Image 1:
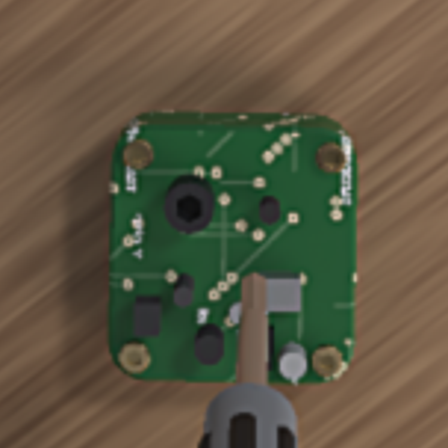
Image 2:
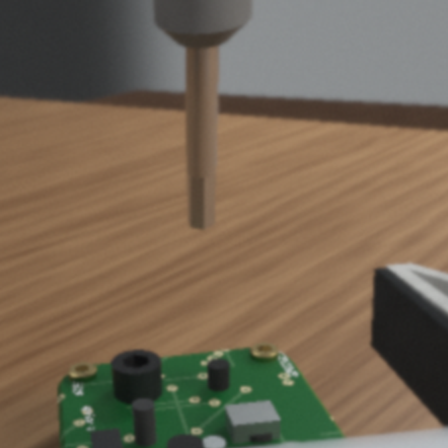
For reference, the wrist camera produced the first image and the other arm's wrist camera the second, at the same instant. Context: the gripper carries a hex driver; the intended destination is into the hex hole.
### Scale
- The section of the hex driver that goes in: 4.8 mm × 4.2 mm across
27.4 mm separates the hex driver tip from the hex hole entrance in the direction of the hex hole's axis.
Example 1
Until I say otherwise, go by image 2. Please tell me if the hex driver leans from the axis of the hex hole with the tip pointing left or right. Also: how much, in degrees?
0.8° left

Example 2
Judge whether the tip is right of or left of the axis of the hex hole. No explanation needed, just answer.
right

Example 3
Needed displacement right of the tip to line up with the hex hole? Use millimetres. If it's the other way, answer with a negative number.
-12.7

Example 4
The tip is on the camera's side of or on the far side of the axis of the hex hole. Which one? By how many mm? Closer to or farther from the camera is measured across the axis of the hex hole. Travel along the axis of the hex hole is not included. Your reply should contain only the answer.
2.6 mm to the camera's side

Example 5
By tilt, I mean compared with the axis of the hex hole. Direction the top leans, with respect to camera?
Toward the camera.

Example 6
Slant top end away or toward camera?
away
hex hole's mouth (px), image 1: (189, 208)
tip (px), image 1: (254, 284)
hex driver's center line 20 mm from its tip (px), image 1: (252, 361)
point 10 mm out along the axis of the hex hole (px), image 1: (187, 224)
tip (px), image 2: (200, 223)
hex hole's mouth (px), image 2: (136, 361)
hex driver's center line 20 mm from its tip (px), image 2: (201, 111)
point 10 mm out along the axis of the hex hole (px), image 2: (132, 313)
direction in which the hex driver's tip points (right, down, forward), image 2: [0.10, 0.76, 0.64]
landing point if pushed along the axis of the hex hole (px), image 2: (204, 365)
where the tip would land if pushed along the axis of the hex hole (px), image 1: (252, 233)
